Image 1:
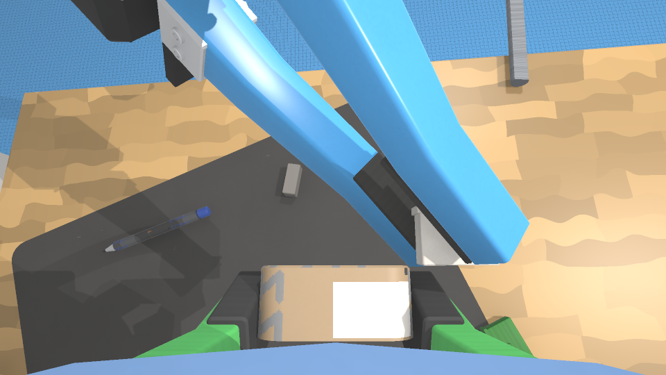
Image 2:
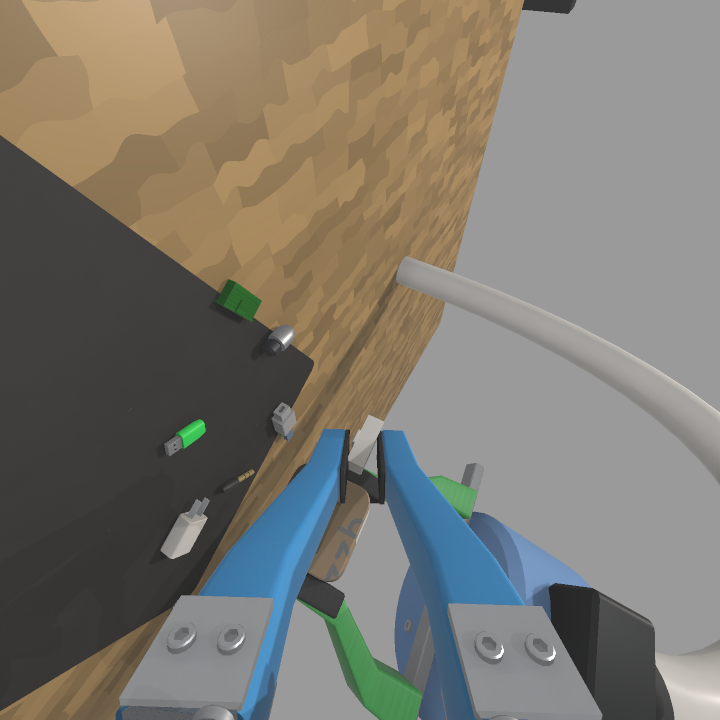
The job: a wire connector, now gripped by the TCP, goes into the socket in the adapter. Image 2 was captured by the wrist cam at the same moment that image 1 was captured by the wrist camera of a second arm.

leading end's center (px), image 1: (456, 264)
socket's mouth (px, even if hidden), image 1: (329, 266)
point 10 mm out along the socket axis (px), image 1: (329, 229)
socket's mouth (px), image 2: (321, 523)
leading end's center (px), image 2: (363, 451)
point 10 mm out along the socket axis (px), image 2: (319, 519)
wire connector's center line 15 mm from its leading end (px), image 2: (365, 440)
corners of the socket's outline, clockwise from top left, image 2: (326, 495), (341, 503), (316, 555), (300, 545)
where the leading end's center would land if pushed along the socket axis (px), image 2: (363, 452)
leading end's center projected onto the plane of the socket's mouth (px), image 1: (457, 266)
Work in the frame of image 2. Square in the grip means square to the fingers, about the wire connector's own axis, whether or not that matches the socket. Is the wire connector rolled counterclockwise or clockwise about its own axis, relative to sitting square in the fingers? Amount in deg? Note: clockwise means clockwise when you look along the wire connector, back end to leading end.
clockwise, 24°
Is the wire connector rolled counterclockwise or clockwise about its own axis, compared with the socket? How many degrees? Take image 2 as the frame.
counterclockwise, 1°
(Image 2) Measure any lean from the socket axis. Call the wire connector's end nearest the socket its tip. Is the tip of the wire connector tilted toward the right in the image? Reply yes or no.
no
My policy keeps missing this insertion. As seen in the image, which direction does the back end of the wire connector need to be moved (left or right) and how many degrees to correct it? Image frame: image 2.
Left, 4 degrees
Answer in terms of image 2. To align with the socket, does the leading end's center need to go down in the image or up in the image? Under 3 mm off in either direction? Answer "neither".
down
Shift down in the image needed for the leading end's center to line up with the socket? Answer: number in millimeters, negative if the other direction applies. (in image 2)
29.2
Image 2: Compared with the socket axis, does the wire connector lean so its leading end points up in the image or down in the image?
up
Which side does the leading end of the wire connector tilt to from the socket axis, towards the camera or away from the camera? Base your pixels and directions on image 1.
away
